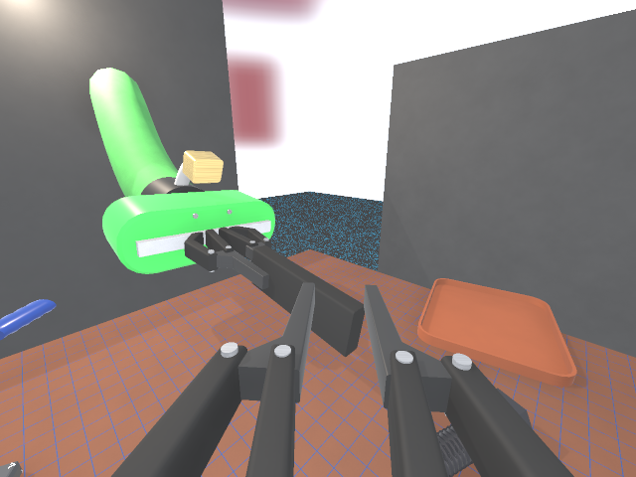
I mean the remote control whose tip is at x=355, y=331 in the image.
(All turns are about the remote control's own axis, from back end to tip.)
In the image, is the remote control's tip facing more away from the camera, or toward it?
Toward
